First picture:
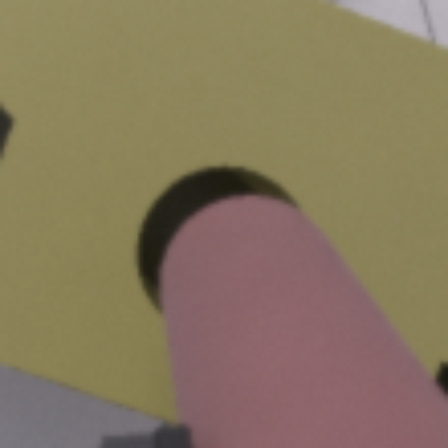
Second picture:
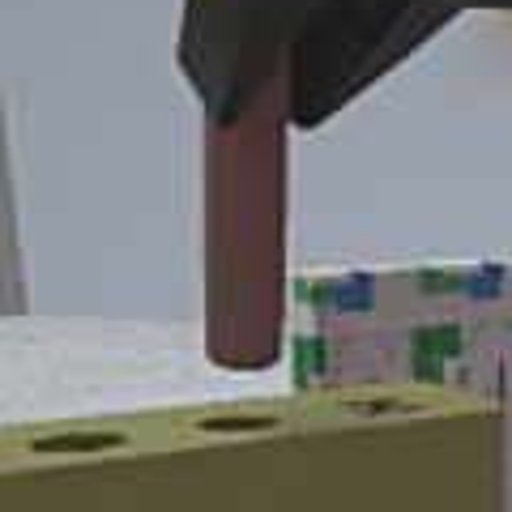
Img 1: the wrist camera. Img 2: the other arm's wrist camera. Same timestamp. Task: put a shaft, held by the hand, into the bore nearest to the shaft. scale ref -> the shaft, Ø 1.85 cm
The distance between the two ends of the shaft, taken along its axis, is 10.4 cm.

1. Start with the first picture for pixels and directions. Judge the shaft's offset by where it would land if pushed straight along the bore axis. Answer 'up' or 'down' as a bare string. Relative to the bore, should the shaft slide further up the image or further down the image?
up
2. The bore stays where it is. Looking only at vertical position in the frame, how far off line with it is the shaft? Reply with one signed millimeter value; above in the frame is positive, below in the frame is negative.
-1.7 mm
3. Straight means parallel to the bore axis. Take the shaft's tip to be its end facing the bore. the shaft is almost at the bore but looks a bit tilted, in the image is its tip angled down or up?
its tip is angled up.
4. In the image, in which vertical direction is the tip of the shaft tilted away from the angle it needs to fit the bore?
Up
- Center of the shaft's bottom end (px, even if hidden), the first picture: (247, 280)
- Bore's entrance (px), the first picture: (224, 254)
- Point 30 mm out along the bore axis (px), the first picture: (251, 276)
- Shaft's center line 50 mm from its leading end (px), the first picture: (311, 433)
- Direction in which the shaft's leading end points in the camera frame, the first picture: [-0.09, -0.22, 0.97]
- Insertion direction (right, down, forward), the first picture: [-0.10, -0.09, 0.99]
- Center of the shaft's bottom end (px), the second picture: (244, 363)
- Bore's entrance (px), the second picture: (239, 423)
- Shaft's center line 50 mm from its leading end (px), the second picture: (246, 141)
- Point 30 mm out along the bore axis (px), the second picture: (230, 296)
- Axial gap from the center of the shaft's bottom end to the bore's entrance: 14.4 mm
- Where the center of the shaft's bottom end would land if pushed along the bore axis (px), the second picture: (248, 423)
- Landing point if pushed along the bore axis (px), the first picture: (235, 269)
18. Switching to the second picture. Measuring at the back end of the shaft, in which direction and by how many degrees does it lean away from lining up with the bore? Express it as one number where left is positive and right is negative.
-4°
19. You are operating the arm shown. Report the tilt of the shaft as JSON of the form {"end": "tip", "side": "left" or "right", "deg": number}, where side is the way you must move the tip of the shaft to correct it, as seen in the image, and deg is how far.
{"end": "tip", "side": "right", "deg": 4}
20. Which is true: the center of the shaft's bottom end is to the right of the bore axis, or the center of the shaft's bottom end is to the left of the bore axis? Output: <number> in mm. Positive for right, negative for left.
2.1
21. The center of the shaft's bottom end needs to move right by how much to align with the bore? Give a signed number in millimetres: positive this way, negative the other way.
-2.1
